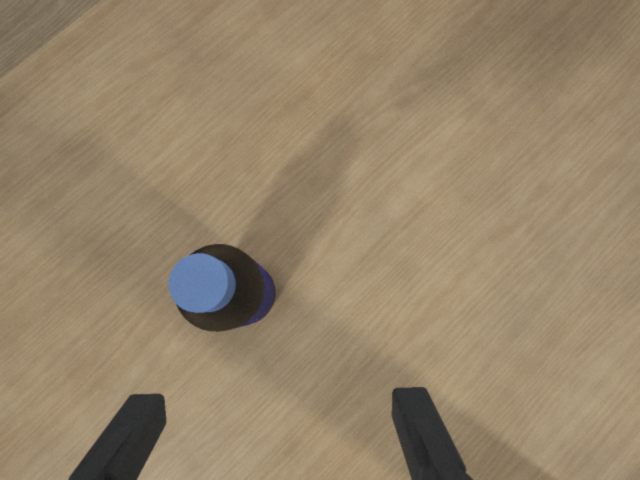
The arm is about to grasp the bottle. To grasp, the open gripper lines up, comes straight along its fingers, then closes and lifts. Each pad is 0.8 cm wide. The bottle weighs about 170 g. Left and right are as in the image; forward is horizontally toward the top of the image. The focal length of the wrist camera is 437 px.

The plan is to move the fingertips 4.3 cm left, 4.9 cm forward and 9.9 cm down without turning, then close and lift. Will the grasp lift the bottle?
Yes.

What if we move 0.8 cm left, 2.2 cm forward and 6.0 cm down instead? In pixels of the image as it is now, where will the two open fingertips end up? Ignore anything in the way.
(194, 327) and (347, 324)

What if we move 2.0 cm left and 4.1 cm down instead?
(149, 385) and (322, 381)

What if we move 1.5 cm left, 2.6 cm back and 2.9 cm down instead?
(146, 467) and (338, 461)
